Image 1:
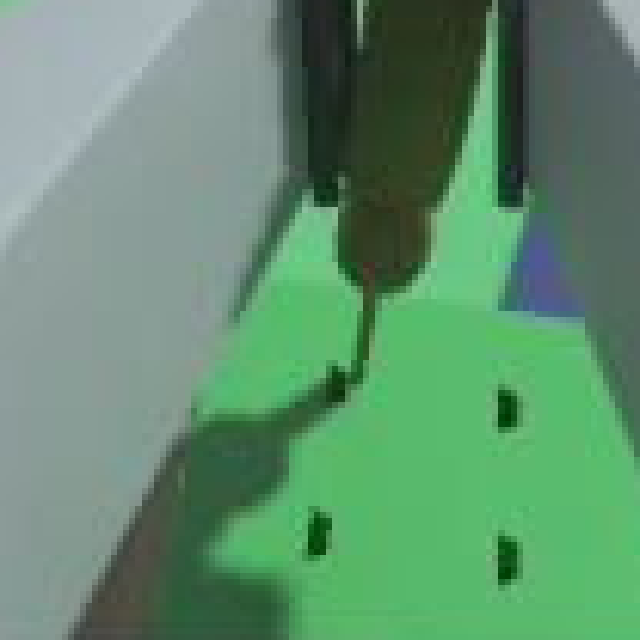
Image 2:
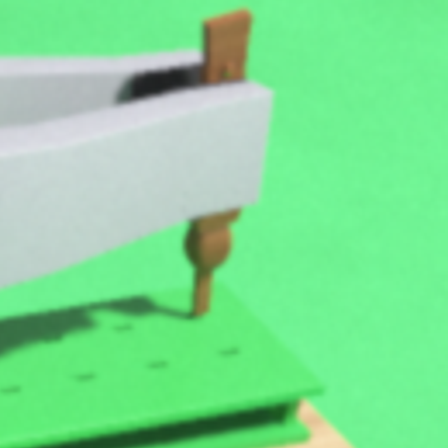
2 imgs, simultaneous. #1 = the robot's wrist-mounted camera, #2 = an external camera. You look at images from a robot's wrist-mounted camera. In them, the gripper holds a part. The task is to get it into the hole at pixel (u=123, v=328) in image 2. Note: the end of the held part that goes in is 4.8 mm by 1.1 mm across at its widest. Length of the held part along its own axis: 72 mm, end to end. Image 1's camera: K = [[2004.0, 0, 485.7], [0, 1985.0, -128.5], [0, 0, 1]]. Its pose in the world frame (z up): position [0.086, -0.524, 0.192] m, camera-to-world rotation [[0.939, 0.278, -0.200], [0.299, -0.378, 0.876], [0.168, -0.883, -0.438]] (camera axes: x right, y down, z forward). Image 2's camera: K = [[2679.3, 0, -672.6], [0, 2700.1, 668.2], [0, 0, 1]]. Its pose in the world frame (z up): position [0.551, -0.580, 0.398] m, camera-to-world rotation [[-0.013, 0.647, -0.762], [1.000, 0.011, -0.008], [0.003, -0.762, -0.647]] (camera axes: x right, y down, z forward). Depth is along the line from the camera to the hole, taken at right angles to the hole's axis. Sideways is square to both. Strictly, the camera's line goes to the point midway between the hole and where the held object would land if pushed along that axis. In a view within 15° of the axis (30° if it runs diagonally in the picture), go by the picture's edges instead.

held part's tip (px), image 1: (358, 368)
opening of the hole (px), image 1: (319, 534)
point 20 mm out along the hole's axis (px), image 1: (355, 333)
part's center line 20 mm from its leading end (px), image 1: (389, 201)
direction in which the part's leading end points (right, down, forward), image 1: [-0.16, 0.81, 0.57]
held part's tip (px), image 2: (201, 313)
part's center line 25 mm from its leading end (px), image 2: (210, 215)
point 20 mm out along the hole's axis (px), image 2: (141, 248)
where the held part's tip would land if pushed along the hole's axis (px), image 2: (199, 319)
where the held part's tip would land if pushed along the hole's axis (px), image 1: (355, 383)
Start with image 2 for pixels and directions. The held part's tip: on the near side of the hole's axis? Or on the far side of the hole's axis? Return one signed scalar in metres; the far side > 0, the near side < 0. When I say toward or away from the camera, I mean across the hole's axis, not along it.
0.0093
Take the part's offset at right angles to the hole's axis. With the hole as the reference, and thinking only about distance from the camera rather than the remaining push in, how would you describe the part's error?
Further from the camera than the target
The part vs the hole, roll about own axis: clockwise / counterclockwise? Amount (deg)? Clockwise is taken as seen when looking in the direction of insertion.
Unclear from this view: somewhere between 15 deg clockwise and 13 deg counterclockwise. A closer look or another angle would help.
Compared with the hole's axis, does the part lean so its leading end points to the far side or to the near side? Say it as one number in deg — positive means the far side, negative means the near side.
5
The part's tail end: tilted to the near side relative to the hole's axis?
yes
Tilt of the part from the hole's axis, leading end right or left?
right
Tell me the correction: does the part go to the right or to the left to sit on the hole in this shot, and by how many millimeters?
To the left, 15.2 millimeters
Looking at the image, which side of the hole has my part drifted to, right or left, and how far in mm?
Right, 15.2 mm
